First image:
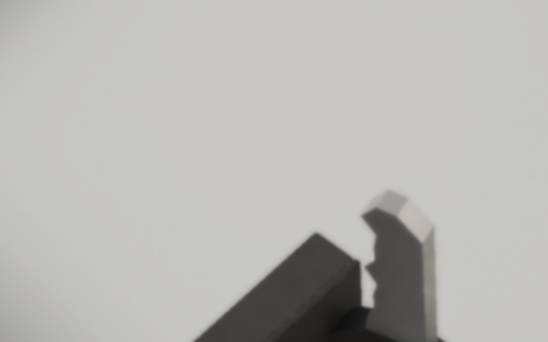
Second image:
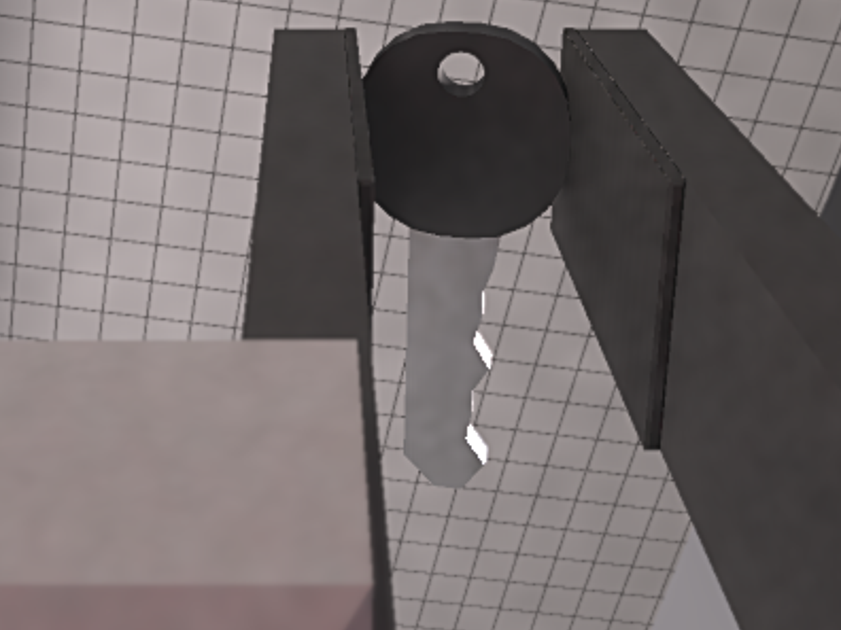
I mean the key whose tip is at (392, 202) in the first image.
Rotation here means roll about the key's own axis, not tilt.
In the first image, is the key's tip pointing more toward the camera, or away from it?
toward
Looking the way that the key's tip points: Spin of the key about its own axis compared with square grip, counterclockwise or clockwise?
clockwise
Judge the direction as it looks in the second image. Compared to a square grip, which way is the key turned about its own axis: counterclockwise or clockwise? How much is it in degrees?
clockwise, 12°
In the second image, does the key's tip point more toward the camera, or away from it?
away
